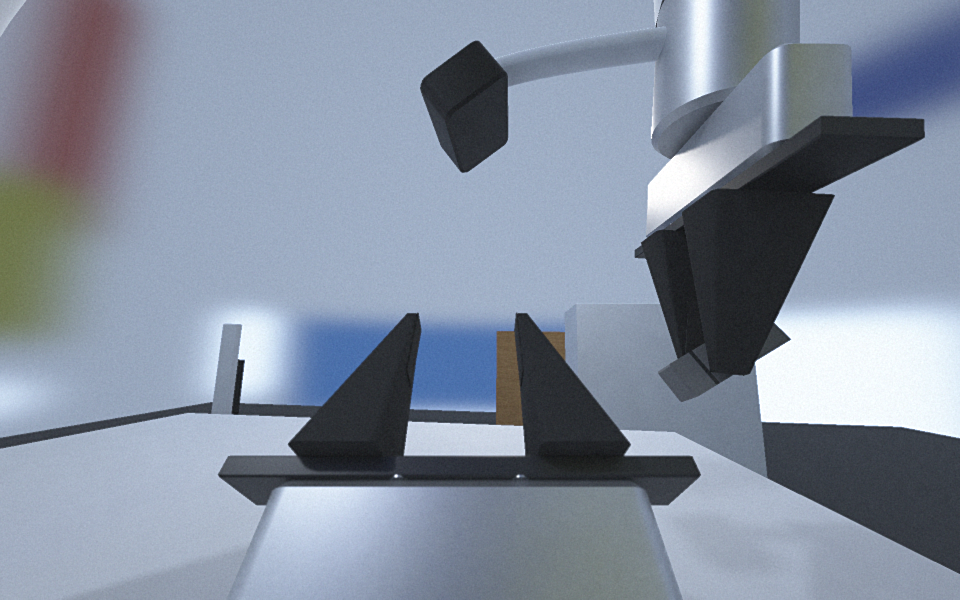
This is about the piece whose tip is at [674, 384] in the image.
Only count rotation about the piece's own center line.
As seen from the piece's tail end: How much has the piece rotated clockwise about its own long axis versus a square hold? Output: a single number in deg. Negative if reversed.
17

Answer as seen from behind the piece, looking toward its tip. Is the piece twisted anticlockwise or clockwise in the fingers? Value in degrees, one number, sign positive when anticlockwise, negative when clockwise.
-17

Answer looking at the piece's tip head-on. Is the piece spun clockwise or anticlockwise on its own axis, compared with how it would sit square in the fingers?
Anticlockwise
